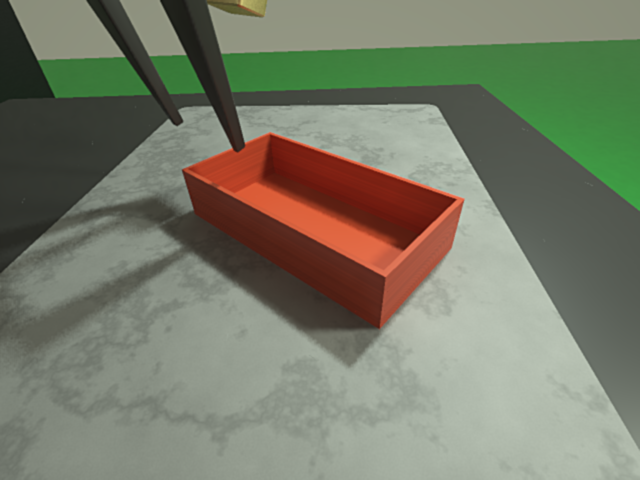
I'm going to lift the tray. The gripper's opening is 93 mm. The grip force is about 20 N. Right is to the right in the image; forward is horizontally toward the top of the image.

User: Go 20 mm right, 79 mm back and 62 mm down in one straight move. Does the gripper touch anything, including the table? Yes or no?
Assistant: Yes
